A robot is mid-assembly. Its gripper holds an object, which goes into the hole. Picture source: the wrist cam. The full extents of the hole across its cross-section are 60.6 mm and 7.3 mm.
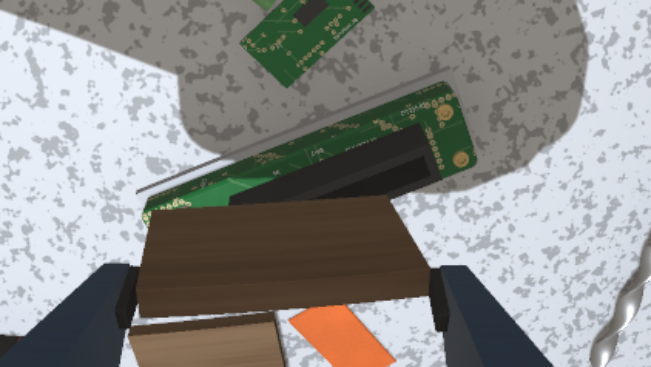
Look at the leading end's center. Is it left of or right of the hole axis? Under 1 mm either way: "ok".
left
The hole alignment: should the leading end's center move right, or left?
right
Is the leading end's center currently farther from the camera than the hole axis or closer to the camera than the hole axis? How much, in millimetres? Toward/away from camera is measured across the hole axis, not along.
closer, 15 mm
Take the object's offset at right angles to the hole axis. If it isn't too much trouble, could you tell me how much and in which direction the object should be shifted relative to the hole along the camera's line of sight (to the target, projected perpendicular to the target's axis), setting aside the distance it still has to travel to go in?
15 mm away from the camera
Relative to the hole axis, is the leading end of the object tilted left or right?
left
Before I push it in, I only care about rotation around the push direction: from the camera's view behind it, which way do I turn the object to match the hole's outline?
Counterclockwise
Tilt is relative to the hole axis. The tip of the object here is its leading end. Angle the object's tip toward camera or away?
toward
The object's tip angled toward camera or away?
away
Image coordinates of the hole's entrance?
[333, 202]
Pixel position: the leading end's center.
[271, 214]
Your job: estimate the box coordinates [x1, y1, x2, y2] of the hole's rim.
[238, 156, 430, 245]
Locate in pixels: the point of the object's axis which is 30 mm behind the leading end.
[281, 272]
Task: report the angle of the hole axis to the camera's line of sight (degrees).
30 degrees
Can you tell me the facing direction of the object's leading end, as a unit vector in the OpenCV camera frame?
[-0.14, -0.32, 0.94]
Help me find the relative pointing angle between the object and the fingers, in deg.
13 degrees
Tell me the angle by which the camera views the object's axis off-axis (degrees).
25 degrees
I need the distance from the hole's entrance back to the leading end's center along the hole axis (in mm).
29 mm
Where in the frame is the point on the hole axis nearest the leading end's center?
[341, 257]
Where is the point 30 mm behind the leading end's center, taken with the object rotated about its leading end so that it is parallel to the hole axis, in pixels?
[269, 285]
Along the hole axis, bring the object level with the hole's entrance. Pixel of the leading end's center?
[272, 163]
